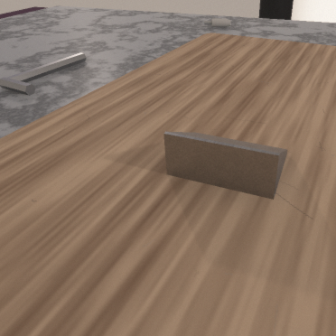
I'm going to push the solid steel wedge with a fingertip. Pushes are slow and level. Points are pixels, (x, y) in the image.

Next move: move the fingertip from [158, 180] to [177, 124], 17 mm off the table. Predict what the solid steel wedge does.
It slides, and turns clockwise by about 40° (seen from above).
